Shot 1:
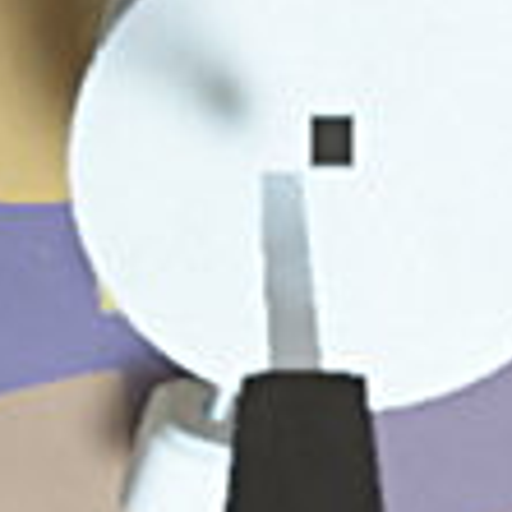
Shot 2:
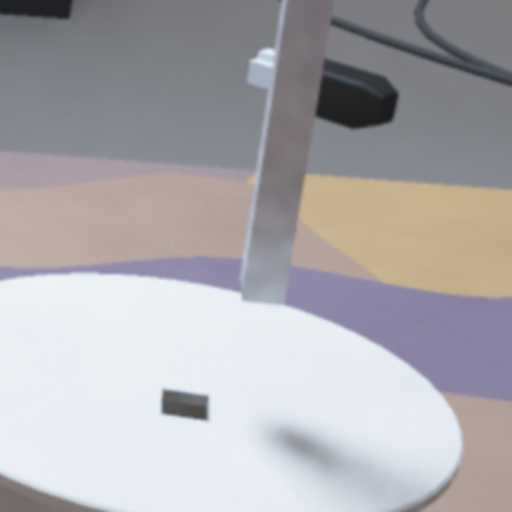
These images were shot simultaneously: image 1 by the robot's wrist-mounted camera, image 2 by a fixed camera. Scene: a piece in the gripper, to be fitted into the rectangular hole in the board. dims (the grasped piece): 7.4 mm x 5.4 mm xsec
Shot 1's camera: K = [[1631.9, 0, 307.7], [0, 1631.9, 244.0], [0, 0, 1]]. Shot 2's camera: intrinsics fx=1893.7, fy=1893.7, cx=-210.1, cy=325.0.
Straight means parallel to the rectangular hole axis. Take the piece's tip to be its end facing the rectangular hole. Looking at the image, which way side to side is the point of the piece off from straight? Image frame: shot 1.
Left
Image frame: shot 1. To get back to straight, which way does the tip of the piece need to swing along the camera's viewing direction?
Toward the camera
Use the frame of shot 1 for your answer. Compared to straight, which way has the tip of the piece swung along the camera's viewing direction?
Away from the camera
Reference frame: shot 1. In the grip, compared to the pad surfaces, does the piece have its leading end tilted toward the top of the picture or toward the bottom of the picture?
down
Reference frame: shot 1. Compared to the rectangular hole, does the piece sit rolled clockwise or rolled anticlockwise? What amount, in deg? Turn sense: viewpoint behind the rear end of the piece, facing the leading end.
0.0°
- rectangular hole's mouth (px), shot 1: (331, 141)
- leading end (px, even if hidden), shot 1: (280, 195)
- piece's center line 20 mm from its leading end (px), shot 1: (286, 262)
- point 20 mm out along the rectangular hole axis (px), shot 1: (335, 205)
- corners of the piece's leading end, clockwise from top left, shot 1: (262, 172), (298, 171), (298, 218), (263, 218)
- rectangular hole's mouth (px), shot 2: (185, 404)
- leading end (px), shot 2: (261, 293)
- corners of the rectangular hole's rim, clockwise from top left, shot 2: (162, 387), (209, 394), (209, 421), (160, 414)
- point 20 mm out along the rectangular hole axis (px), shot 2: (210, 266)
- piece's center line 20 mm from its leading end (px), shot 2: (284, 149)
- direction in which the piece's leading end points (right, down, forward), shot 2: [-0.03, 0.90, 0.44]
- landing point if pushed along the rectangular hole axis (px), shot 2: (238, 412)
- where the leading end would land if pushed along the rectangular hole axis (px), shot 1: (281, 141)
